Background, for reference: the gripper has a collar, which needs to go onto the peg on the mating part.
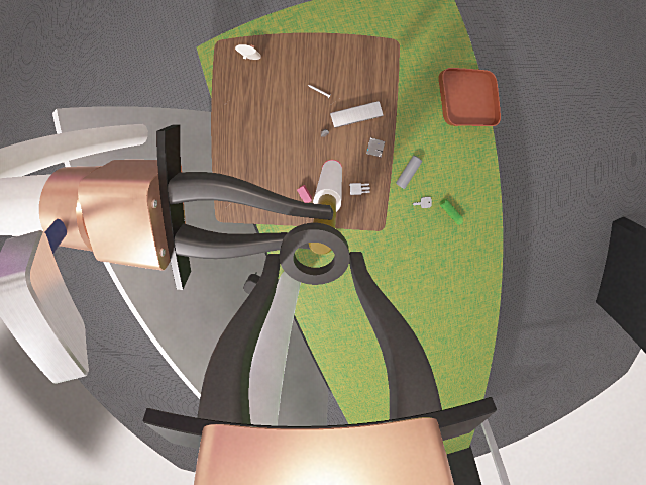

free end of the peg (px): (321, 244)
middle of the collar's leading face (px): (314, 251)
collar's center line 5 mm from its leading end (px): (314, 257)
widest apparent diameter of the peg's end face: 21 px
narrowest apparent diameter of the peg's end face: 18 px
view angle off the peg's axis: 33 degrees
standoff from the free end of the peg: 2.0 mm
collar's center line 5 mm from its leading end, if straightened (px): (313, 256)
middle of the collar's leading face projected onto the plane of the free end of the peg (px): (315, 250)
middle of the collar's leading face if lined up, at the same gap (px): (320, 246)

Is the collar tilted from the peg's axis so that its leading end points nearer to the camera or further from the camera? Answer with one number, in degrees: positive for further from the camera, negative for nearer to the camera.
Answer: -3

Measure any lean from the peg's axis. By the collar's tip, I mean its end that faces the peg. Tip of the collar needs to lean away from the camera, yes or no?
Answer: Yes

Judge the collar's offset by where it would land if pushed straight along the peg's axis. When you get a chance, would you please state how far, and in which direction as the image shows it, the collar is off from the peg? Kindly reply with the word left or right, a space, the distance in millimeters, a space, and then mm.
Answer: left 3.0 mm

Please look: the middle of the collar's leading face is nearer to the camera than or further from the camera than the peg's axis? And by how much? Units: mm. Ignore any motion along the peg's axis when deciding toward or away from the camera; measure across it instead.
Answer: further, 4.3 mm

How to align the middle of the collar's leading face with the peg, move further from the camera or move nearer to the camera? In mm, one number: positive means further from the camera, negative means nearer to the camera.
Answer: -4.3

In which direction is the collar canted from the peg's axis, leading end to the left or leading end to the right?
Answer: left
